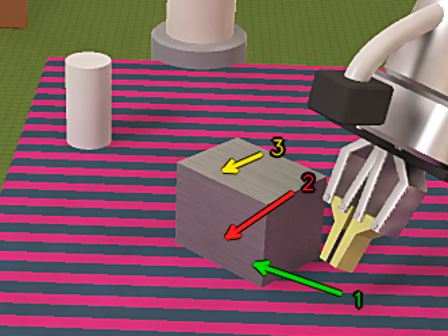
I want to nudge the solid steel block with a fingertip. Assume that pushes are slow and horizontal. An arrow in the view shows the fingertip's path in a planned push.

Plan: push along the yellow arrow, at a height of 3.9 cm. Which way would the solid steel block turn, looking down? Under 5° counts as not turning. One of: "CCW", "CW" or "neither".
CCW
